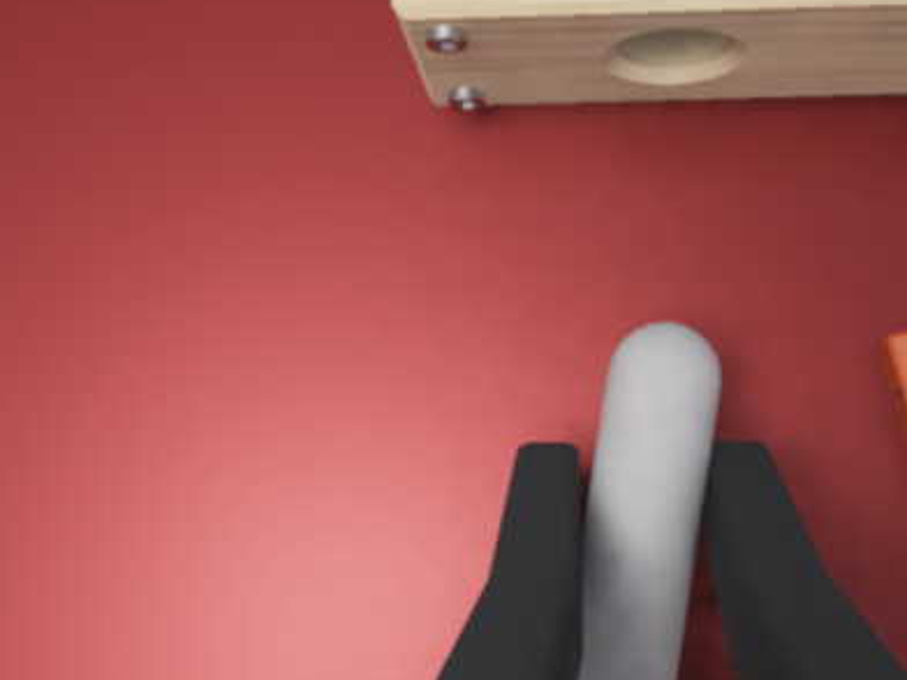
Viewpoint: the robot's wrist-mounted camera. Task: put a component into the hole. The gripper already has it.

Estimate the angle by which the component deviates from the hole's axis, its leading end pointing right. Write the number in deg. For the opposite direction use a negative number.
9
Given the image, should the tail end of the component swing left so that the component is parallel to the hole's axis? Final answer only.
No
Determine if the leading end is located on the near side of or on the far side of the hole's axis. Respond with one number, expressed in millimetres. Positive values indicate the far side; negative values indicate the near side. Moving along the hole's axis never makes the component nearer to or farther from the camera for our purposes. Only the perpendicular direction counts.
1.3
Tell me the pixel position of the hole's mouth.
[674, 58]
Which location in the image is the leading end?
[672, 324]
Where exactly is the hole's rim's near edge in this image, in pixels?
[674, 34]
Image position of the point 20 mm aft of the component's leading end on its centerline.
[648, 484]
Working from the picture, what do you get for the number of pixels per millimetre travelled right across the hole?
8.1
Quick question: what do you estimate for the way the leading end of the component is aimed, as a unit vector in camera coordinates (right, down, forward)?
[0.16, -0.98, 0.07]
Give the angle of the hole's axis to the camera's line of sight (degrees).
69
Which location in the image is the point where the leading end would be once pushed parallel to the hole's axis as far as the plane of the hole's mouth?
[669, 62]
